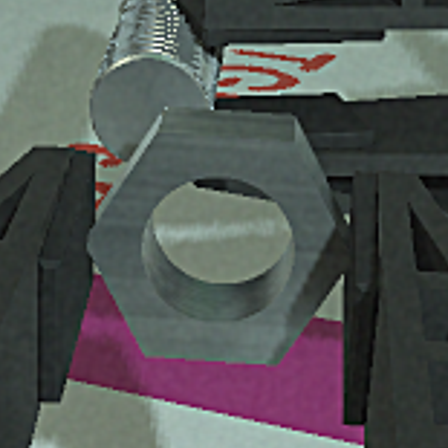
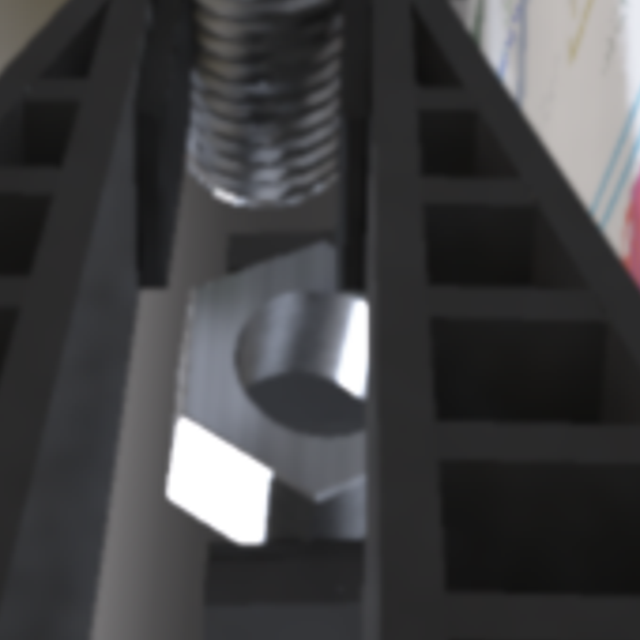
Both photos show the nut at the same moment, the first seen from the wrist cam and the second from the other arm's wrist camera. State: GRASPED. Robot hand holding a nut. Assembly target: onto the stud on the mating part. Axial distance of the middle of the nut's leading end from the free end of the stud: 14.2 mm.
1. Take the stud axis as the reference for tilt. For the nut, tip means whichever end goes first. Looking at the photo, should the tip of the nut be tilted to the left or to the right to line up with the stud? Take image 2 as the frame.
To the left.
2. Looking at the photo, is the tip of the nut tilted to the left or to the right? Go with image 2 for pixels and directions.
To the right.
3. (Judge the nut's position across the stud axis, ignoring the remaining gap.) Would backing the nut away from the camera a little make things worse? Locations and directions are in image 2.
No
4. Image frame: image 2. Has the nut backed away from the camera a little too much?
No
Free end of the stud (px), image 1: [149, 112]
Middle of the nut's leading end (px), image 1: [223, 216]
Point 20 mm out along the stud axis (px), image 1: [125, 191]
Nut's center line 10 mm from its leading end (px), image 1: [218, 250]
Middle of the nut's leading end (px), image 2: [320, 362]
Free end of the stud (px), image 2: [267, 143]
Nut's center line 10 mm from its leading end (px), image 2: [303, 440]
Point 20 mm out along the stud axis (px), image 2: [269, 316]
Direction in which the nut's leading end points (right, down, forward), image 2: [0.13, -0.73, -0.67]
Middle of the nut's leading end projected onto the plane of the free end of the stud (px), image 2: [322, 237]
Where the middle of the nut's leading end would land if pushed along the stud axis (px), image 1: [231, 158]
